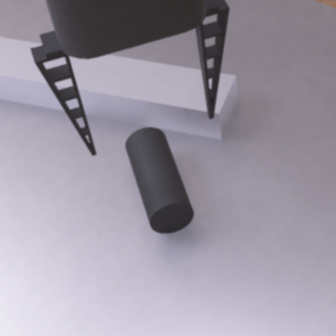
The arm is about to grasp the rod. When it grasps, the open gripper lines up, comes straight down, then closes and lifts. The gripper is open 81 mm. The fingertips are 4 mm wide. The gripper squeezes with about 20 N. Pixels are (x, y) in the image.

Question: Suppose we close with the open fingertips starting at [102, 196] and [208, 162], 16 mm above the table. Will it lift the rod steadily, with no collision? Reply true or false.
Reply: true
